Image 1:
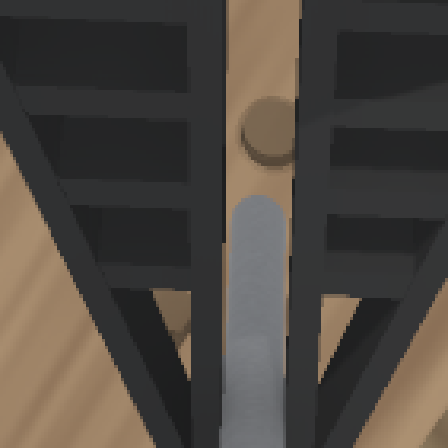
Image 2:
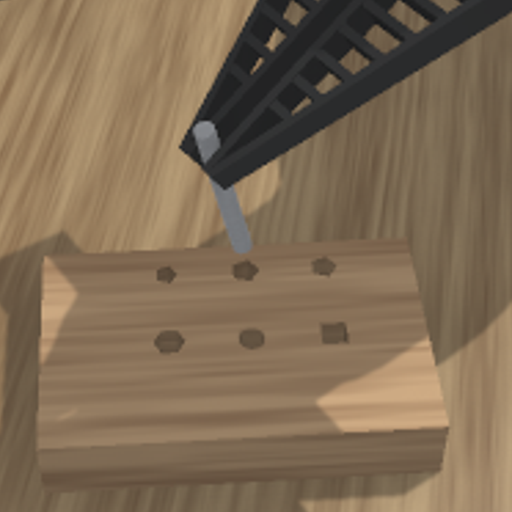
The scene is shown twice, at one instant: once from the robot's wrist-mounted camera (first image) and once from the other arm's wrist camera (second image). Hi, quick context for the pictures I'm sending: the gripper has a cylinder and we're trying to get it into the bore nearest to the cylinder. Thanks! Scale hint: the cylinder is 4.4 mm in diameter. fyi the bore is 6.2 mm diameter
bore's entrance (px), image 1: [273, 135]
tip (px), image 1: [258, 221]
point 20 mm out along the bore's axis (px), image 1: [274, 168]
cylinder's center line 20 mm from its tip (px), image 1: [255, 331]
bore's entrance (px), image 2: [251, 337]
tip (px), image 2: [242, 245]
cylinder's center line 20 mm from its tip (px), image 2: [225, 194]
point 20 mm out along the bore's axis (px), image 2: [253, 283]
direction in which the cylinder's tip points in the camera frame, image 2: [0.21, 0.61, 0.77]
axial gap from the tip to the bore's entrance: 33.3 mm
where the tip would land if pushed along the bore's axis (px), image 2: [241, 338]
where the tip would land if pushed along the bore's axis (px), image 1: [259, 159]

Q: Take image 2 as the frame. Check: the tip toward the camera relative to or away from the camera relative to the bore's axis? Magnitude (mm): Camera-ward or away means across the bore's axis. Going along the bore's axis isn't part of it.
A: 0.3 mm toward

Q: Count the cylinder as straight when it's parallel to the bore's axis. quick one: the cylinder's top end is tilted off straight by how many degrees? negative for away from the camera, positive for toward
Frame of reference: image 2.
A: +8.4°

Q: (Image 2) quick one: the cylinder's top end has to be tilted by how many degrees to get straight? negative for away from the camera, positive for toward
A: -8.4°

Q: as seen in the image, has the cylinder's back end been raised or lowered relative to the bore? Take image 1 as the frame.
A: it's been lowered.

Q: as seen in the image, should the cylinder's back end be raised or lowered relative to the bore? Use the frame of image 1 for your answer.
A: it should be raised.
